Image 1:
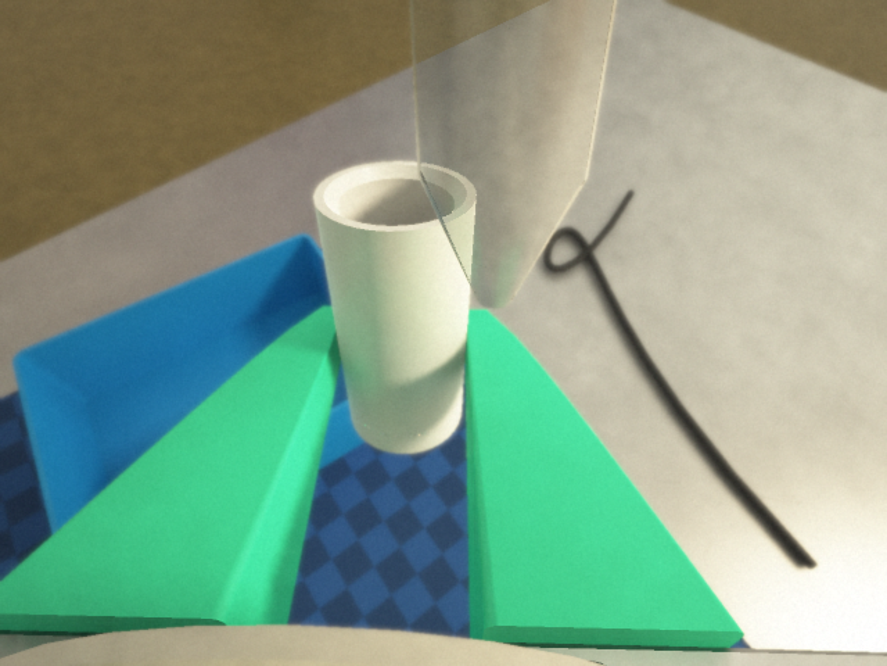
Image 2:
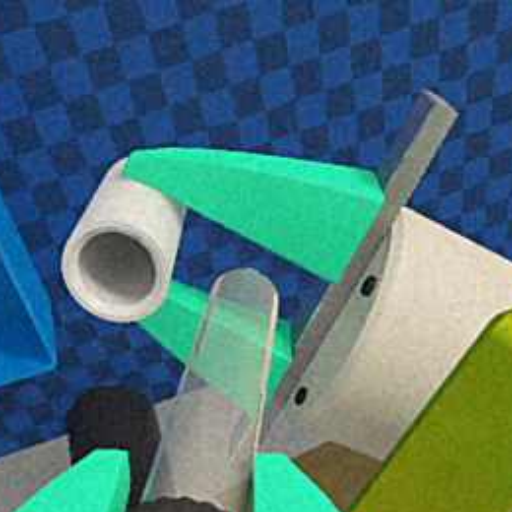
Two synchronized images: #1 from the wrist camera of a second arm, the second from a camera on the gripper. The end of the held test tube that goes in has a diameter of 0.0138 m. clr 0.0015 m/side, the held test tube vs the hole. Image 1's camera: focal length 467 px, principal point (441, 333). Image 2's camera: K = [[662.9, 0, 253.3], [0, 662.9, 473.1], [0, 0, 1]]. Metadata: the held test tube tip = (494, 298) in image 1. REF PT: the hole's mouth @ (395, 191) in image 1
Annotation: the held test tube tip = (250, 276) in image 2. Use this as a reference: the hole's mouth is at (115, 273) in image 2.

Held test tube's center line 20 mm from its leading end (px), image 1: (507, 64)
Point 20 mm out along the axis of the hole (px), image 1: (387, 23)
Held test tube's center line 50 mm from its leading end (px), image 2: (218, 409)
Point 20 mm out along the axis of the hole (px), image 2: (99, 316)
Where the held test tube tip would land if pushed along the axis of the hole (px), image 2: (250, 274)
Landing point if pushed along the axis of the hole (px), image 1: (493, 307)
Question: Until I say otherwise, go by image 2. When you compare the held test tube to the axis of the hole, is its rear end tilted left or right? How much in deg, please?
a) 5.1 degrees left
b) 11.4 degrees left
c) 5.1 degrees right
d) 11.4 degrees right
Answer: a
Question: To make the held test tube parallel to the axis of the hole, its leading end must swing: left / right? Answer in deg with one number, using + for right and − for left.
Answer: -5.1
